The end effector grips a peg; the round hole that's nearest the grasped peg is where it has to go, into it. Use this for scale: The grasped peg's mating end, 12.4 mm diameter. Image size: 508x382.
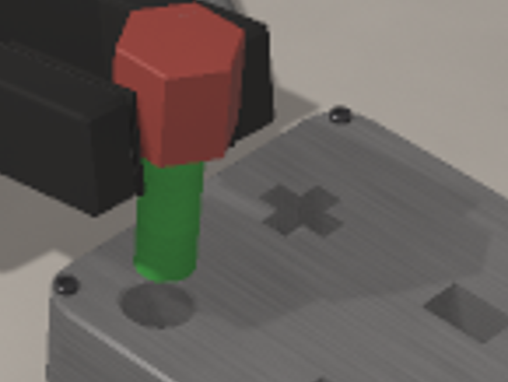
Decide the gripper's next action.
It's lined up and straight, so push it straight in.
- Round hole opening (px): [158, 302]
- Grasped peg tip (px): [165, 262]
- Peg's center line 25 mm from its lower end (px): [172, 162]
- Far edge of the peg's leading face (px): [166, 242]
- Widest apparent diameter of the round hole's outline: 73 px
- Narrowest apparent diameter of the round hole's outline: 47 px
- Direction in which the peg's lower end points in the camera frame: [-0.03, 0.75, 0.66]
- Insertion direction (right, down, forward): [-0.04, 0.75, 0.66]
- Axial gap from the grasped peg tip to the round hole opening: 11 mm
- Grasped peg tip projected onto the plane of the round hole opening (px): [161, 304]
